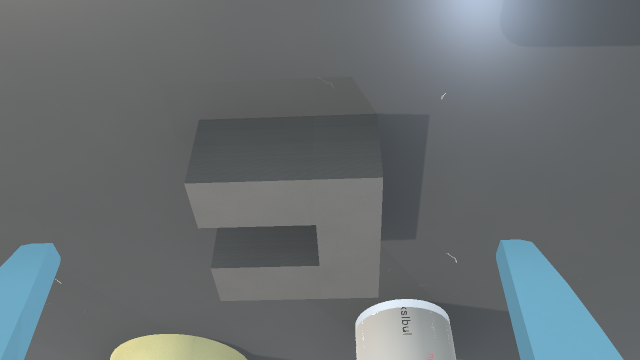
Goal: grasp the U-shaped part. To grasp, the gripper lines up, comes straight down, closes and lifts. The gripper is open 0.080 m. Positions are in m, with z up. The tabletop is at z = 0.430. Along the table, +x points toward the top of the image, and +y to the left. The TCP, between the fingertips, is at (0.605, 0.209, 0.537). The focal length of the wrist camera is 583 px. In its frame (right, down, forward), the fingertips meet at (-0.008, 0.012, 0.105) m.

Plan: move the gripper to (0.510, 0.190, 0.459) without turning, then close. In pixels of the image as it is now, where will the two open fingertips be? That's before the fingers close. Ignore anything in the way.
(247, 238) and (452, 236)

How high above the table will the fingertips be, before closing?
0.029 m

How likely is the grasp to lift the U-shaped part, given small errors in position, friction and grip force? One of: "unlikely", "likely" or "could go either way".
likely

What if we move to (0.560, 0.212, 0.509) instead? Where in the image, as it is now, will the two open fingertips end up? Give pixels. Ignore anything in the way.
(132, 267) and (427, 265)

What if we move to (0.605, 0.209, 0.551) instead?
(28, 316) and (513, 313)

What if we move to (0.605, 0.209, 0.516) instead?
(89, 167) and (476, 163)
